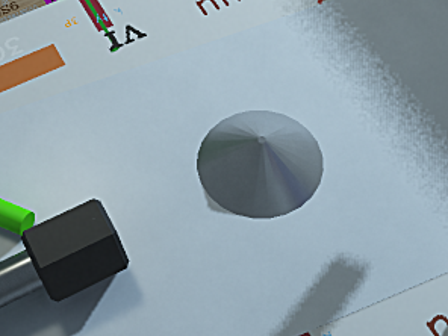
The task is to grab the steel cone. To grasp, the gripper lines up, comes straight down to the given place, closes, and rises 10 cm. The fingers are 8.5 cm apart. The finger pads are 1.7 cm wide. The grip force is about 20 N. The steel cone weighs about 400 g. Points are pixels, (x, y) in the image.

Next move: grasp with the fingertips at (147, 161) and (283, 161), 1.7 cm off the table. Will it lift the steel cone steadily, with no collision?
No.
